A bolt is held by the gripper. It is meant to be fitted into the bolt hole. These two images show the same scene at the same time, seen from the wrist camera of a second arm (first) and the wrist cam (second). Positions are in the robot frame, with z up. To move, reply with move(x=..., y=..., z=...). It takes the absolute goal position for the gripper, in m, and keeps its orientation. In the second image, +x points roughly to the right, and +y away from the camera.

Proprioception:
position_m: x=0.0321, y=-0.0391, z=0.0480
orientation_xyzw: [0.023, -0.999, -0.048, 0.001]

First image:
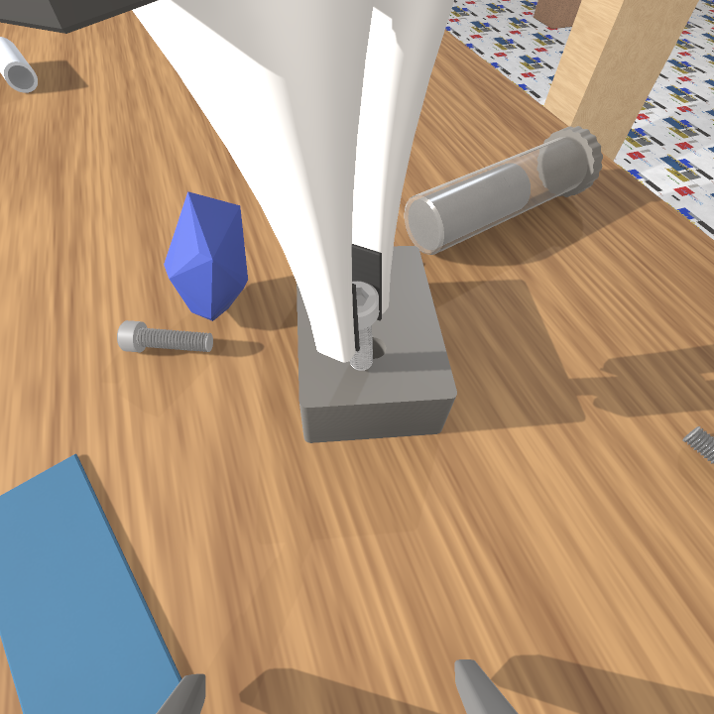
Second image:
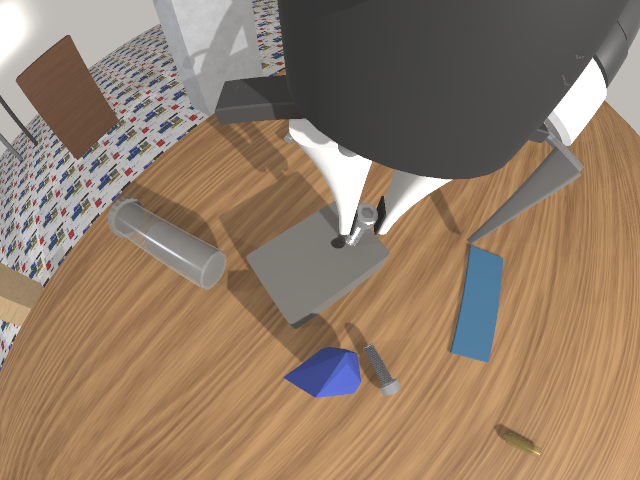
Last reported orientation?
[0.023, -0.999, -0.048, 0.001]
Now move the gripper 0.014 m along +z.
move(x=0.0321, y=-0.0391, z=0.0620)
